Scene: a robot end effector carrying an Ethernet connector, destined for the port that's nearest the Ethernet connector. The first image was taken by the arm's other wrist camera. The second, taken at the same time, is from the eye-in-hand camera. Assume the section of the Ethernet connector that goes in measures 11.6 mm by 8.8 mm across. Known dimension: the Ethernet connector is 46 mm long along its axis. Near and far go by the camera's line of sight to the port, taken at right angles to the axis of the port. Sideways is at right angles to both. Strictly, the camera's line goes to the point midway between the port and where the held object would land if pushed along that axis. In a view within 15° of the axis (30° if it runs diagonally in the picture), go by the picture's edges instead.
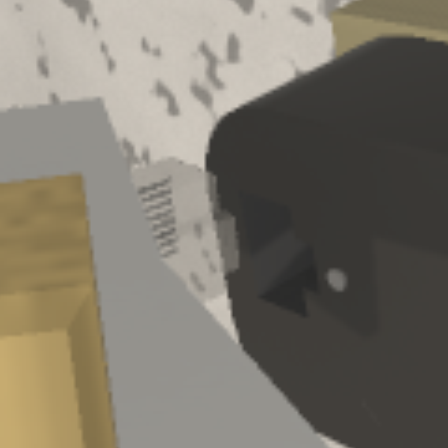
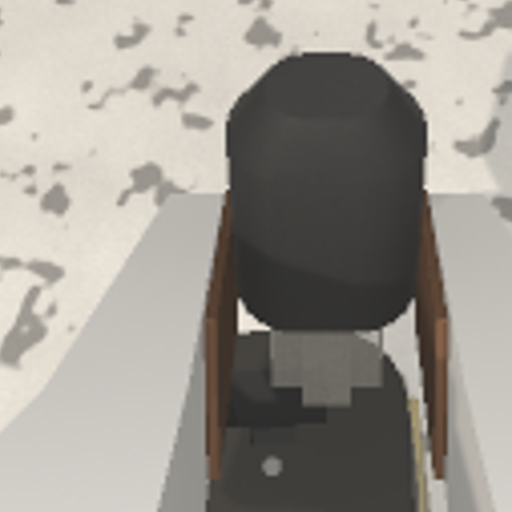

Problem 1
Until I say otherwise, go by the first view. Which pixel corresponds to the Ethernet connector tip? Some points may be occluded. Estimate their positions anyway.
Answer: (200, 223)
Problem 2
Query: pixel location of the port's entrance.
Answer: (273, 254)
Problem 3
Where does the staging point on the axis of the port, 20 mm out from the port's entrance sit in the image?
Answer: (109, 349)
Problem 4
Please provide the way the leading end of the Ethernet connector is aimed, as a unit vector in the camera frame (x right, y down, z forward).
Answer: [0.85, -0.29, 0.44]
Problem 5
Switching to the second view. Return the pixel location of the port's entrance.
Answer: (273, 396)
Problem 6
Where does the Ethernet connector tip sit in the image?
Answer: (326, 360)
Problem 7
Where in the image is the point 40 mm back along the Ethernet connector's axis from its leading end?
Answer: (326, 126)
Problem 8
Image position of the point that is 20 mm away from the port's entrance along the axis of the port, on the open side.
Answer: (250, 307)
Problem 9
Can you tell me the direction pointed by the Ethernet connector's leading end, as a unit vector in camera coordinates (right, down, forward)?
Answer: [0.00, 0.70, 0.72]
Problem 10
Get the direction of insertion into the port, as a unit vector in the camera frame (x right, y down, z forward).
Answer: [0.09, 0.65, 0.75]
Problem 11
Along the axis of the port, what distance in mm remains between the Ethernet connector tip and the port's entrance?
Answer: 7.6 mm
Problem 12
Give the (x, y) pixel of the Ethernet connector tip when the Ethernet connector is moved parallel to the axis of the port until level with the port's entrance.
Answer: (332, 392)
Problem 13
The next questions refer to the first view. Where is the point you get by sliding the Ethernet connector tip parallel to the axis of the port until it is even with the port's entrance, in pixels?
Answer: (261, 190)
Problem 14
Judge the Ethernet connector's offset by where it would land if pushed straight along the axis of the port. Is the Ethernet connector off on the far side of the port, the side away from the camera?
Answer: No
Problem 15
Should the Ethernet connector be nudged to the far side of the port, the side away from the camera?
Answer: Yes
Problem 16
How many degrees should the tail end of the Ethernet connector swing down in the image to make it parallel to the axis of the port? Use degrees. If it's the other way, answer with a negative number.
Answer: +6
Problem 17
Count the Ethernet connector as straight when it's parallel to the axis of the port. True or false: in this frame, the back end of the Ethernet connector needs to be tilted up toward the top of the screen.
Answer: False
